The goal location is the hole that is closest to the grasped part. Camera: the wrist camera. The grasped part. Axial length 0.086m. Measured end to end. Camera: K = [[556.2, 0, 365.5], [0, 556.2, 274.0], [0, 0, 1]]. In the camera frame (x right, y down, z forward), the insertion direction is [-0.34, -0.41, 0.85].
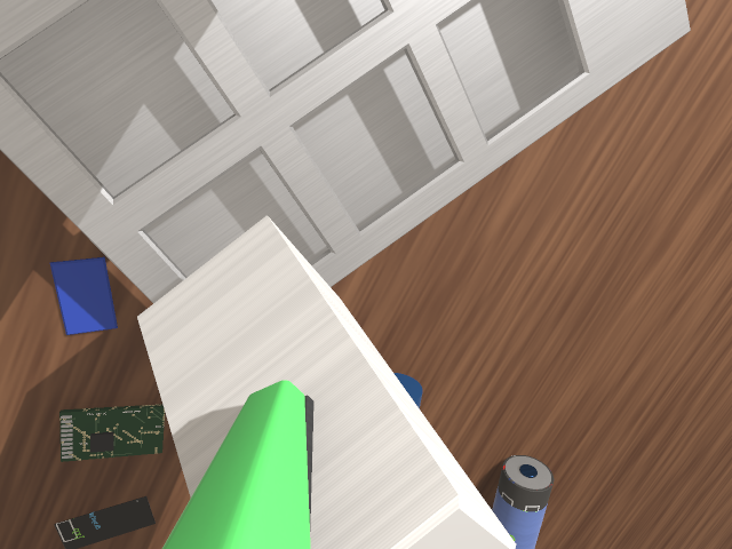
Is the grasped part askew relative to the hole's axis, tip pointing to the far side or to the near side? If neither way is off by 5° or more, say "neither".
near side
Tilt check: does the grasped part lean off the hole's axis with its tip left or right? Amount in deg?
left, 5°
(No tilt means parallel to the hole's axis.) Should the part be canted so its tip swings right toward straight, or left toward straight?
Right
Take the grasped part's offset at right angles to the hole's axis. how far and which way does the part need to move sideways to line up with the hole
5 mm right
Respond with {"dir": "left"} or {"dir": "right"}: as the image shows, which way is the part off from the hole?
{"dir": "left"}
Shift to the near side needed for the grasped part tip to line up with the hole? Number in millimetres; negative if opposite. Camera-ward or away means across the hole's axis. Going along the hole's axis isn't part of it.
8
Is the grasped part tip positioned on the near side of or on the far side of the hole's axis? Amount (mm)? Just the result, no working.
far side, 8 mm
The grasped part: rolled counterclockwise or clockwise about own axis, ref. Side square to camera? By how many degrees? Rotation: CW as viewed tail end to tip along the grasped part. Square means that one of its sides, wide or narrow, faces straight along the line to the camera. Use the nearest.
counterclockwise, 15°
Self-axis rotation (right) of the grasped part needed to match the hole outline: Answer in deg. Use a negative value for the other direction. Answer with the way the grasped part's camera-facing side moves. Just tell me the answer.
3
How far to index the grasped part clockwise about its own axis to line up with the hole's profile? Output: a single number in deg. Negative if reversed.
3
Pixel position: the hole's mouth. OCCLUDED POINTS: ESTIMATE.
(243, 243)
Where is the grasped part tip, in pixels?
(247, 303)
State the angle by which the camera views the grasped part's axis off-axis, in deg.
43°
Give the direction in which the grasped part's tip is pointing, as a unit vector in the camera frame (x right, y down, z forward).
[-0.46, -0.57, 0.68]
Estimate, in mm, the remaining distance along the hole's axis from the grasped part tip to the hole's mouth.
24 mm
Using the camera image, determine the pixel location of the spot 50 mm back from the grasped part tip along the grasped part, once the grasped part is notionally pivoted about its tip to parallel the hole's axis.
(286, 414)
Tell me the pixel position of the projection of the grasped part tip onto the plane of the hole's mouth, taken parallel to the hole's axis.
(235, 270)
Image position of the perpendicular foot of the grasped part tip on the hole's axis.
(256, 274)
